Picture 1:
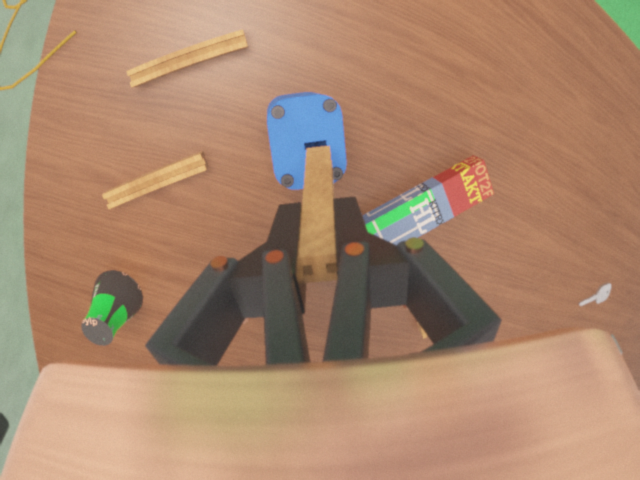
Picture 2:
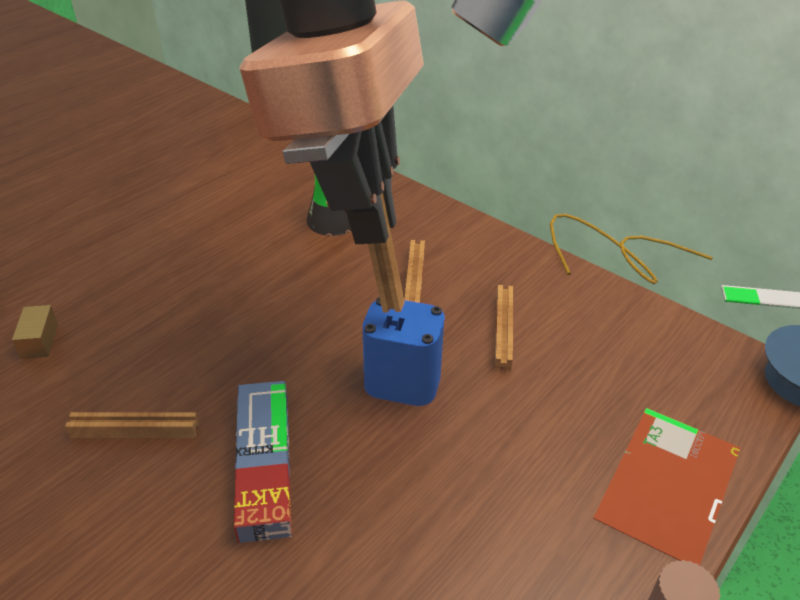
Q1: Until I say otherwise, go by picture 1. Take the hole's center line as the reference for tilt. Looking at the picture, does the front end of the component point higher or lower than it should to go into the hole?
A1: higher

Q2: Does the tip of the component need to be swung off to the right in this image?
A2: No.
